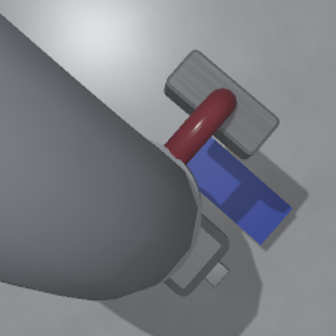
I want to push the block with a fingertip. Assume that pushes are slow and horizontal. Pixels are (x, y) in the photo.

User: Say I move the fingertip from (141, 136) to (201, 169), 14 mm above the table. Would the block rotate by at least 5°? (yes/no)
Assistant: no
